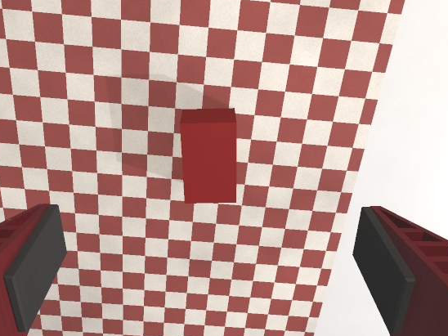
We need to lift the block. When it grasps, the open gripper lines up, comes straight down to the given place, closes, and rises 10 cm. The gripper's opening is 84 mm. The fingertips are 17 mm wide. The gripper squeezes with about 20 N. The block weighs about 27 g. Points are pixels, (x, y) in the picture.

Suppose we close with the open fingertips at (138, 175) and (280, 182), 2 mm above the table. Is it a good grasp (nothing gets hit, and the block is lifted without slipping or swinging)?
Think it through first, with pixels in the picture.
Way in: clear.
The fingers overlap it by 20 mm from their tips.
Width at the pads: 29 mm
Once gripped, the pads press on it head-on.
Weight: about 27 g
Center of mass: (209, 155), 20 mm horizontally from the middle of where it's gripped
The pads can hold that.
Answer: Yes
